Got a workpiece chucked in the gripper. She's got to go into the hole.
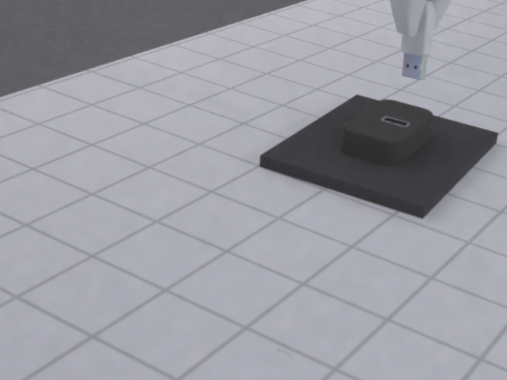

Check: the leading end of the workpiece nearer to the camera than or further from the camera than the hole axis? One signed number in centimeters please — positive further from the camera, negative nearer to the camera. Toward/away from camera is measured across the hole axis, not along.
+0.08
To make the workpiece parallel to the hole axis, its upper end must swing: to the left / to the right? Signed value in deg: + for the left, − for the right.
-2.9
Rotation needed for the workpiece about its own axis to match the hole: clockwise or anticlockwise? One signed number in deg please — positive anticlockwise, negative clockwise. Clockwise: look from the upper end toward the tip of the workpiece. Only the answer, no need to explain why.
+18.3
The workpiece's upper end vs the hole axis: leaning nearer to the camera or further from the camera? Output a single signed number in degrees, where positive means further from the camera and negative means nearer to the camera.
+10.1
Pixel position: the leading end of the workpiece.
(413, 77)
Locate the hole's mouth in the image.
(395, 121)
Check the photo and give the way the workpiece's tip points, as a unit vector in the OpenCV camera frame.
[-0.06, 0.94, 0.34]
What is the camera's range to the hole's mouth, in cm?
45.9 cm
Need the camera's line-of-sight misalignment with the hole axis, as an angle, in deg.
68.5
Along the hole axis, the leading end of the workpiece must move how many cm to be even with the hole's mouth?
2.45 cm
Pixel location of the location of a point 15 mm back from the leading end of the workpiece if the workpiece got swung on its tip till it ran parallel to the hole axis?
(417, 48)
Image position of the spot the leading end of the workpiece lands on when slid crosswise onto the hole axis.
(402, 76)
